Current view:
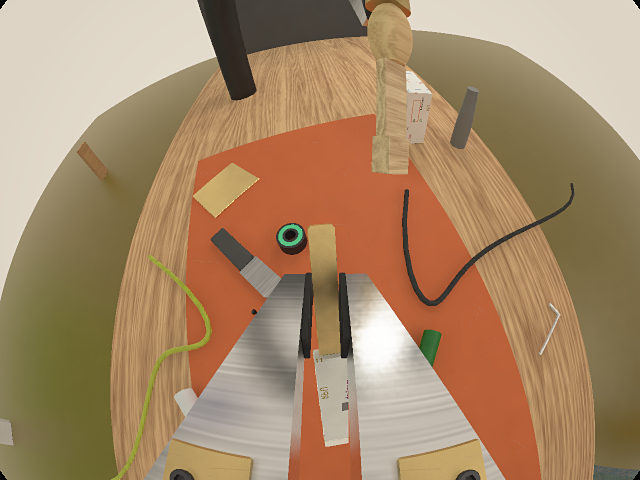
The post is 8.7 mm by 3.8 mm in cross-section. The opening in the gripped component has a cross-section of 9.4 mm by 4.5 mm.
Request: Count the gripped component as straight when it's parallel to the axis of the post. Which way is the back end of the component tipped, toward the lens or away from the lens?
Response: Toward the lens

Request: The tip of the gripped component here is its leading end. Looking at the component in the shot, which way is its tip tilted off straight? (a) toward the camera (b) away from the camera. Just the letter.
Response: b

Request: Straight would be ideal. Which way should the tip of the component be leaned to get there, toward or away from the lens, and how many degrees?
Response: Toward the lens, 4°

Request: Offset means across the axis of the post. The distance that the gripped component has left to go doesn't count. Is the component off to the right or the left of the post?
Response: It's off to the right.

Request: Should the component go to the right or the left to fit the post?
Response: It should go to the left.

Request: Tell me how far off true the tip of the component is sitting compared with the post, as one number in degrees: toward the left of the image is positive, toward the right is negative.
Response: 6°

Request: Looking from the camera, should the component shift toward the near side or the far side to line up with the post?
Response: Near side

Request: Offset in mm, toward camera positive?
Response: -19.2 mm
